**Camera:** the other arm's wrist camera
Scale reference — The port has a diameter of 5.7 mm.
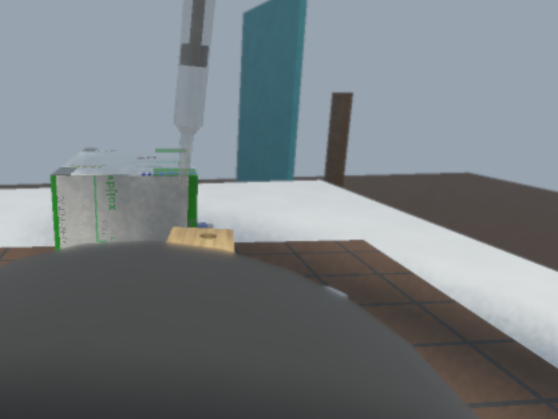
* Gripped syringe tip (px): (182, 186)
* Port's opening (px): (208, 236)
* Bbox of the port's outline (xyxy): [199, 233, 216, 238]
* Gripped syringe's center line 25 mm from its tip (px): (189, 108)
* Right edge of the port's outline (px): (216, 236)
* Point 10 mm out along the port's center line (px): (208, 206)
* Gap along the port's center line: 15 mm
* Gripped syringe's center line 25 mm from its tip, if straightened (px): (183, 108)
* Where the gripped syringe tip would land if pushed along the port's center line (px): (181, 230)
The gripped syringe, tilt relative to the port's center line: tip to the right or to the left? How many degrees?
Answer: 5° left
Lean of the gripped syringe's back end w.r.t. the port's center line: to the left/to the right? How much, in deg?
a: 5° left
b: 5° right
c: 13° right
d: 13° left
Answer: b
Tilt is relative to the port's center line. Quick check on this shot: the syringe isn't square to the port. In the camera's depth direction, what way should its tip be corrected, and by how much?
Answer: Toward the camera, 4°
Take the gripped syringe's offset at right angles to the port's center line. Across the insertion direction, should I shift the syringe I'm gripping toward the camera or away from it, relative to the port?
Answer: I should shift it toward the camera.
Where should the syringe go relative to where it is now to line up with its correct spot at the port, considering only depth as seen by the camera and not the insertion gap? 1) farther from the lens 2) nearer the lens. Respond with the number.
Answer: 2
